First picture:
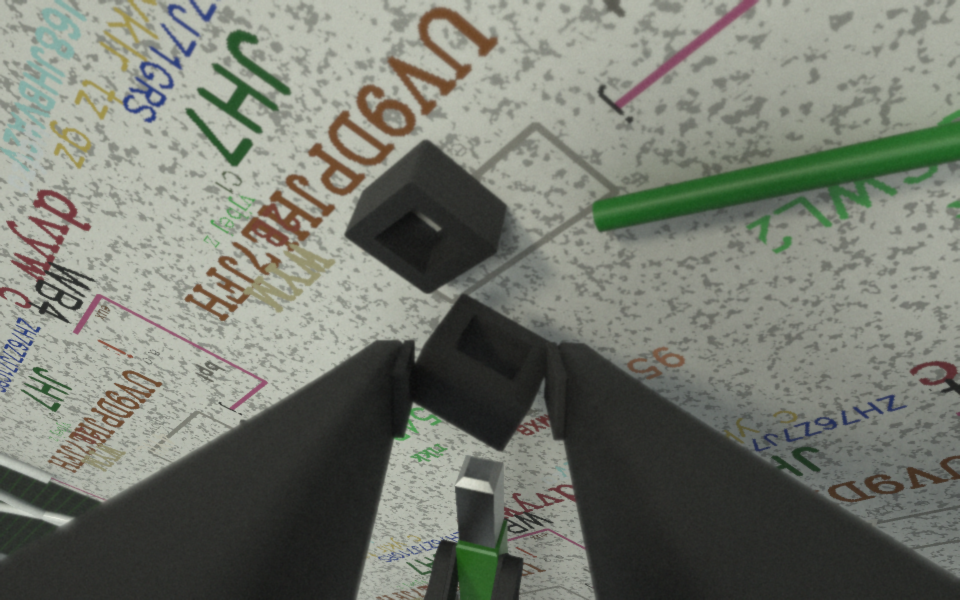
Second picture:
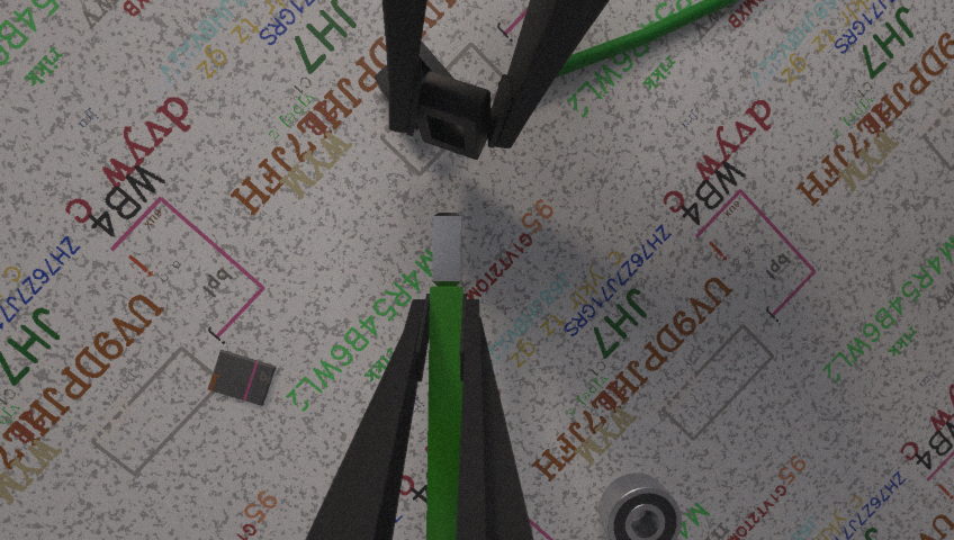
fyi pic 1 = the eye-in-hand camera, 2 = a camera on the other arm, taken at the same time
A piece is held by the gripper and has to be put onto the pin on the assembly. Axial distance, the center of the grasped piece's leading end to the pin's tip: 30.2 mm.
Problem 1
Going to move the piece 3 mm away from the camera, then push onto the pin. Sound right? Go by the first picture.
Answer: Not yet. Tilt the piece's tail end 24° left, pivoting on its leading end. Twist it 4° counterclockwise, as seen from its tail end. Then make that move, and push it straight on.
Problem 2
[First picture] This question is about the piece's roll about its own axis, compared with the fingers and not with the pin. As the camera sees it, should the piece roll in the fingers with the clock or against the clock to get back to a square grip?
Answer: against the clock
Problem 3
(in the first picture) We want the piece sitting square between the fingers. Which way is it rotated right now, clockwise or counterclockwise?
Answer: Right now it's rotated clockwise, by 19°.
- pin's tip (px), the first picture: (479, 469)
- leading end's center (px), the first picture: (469, 391)
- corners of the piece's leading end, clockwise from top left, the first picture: (440, 336), (531, 388), (501, 454), (398, 395)
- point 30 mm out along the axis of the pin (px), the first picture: (475, 383)
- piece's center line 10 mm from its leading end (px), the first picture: (486, 359)
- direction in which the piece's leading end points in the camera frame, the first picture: [-0.38, 0.74, 0.55]
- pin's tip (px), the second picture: (448, 214)
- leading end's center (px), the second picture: (446, 132)
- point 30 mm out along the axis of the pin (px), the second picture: (448, 136)
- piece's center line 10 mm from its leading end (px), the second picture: (457, 111)
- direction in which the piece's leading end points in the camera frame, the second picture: [-0.39, 0.89, -0.25]
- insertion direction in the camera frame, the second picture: [0.00, 0.99, -0.12]
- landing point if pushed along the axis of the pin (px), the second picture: (445, 212)
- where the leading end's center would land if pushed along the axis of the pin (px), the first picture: (473, 478)
